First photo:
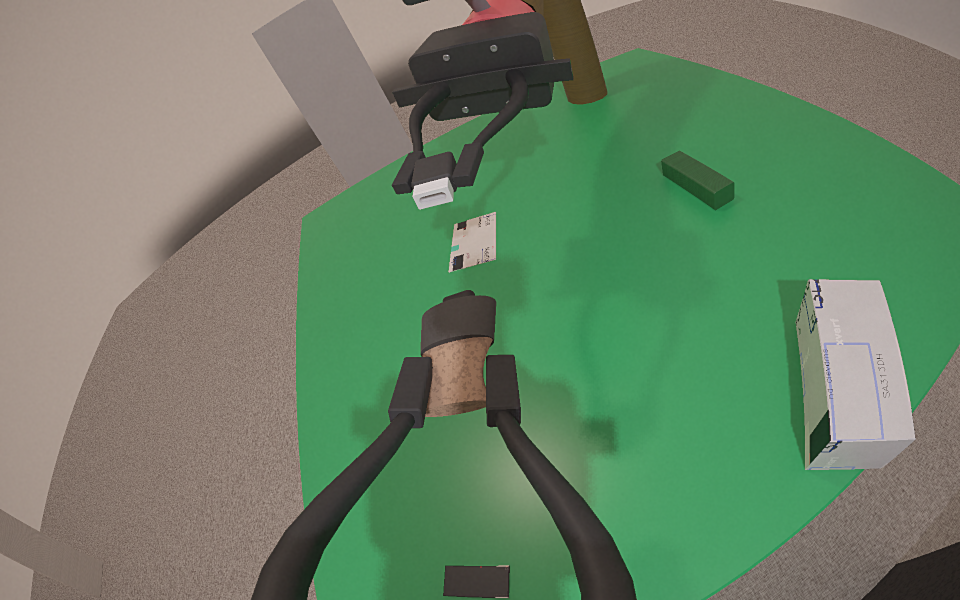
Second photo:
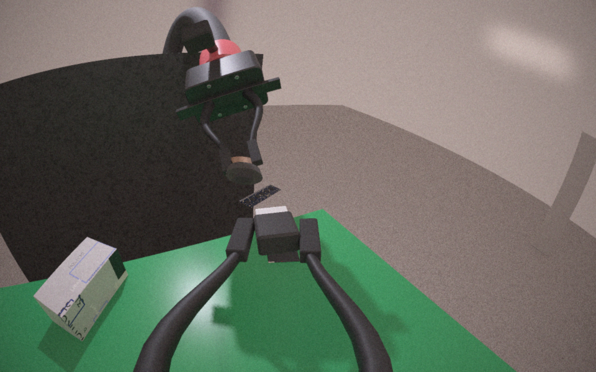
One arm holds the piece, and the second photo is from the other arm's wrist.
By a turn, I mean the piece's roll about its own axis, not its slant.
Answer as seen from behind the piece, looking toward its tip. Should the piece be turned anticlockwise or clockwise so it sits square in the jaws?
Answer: clockwise
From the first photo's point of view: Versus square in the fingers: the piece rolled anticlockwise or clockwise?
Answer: anticlockwise
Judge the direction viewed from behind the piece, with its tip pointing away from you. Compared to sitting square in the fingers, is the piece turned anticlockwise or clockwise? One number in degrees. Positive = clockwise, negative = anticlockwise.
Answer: -26
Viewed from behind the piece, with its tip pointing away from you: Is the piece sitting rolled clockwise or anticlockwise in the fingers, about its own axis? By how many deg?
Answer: 26° anticlockwise
